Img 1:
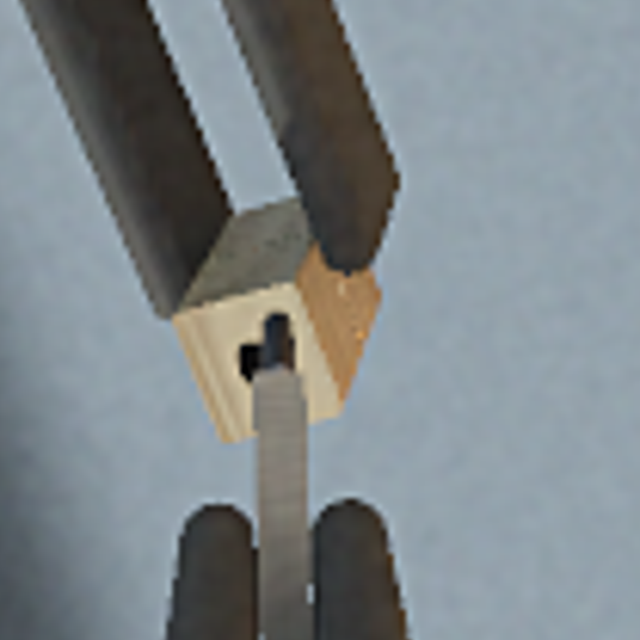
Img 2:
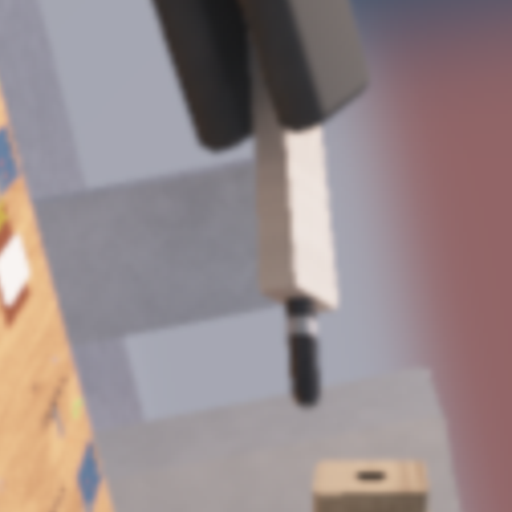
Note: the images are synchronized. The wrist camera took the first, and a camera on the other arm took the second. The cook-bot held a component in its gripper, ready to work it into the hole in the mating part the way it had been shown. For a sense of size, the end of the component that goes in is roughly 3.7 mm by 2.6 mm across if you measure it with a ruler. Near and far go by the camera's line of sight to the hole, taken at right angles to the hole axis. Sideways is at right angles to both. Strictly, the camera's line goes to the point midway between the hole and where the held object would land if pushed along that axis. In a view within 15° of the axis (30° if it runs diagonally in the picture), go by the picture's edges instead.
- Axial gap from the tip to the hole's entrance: 9 mm
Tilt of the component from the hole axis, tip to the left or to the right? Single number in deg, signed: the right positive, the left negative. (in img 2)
3.2
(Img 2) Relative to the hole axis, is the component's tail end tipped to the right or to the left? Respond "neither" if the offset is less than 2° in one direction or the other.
Left
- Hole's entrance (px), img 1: (257, 364)
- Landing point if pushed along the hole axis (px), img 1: (296, 277)
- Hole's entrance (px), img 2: (370, 476)
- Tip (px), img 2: (307, 405)
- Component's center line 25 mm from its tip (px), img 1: (284, 572)
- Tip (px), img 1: (276, 320)
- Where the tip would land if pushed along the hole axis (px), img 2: (308, 493)
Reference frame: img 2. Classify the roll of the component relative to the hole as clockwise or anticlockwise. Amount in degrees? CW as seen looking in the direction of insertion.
Can't tell exactly from this view: somewhere between 52.0° clockwise and 17.0° clockwise. I'd look again from closer, or from another side.
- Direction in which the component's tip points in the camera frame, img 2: [0.08, 0.96, -0.26]
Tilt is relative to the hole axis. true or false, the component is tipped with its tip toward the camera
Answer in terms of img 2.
true
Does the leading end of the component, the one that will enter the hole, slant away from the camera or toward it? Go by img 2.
toward
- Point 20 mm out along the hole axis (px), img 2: (368, 283)
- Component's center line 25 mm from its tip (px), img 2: (290, 166)
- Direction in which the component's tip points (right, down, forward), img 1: [-0.02, -0.64, 0.77]
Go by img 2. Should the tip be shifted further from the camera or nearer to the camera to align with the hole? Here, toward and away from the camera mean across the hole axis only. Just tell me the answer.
Further
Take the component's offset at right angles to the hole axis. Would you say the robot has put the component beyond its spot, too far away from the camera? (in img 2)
No
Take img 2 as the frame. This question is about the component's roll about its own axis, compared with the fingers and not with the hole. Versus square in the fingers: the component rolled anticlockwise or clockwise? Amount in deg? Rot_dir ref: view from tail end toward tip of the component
Can't tell exactly from this view: somewhere between 13.0° clockwise and 22.0° anticlockwise. I'd look again from closer, or from another side.
